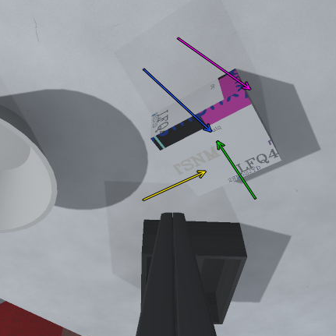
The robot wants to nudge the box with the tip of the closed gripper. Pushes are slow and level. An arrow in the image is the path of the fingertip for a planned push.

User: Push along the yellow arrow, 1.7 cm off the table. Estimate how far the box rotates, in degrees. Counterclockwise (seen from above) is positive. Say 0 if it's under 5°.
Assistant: 16
